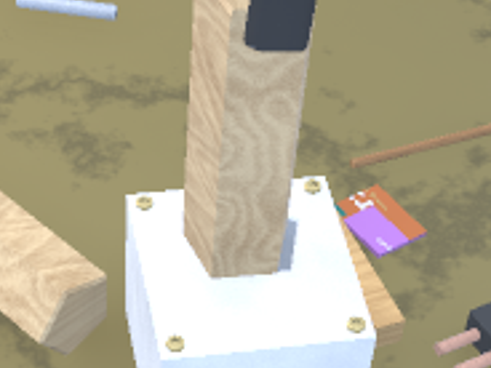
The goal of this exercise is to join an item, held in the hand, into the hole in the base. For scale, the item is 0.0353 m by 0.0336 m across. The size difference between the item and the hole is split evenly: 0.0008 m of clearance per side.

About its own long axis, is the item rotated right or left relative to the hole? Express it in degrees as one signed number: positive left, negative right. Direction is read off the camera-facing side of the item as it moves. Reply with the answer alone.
2

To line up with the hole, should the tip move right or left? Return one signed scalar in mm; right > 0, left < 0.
4

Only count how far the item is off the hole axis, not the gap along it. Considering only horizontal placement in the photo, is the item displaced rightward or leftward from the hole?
It's displaced leftward.

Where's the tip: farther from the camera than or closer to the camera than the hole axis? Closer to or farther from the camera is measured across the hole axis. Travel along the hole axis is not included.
Closer

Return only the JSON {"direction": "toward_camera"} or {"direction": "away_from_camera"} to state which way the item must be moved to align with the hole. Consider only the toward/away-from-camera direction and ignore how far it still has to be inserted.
{"direction": "away_from_camera"}

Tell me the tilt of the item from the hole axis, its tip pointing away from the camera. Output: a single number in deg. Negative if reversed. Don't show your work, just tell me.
3

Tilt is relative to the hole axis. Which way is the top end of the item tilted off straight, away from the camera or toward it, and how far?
Toward the camera, 3 degrees
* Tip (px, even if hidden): [236, 244]
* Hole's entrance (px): [248, 238]
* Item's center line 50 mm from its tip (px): [247, 135]
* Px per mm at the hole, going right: 2.9
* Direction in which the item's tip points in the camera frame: [0.00, 0.57, 0.82]
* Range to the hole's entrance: 53.1 cm
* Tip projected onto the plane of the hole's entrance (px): [235, 261]
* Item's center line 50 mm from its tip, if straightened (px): [247, 130]
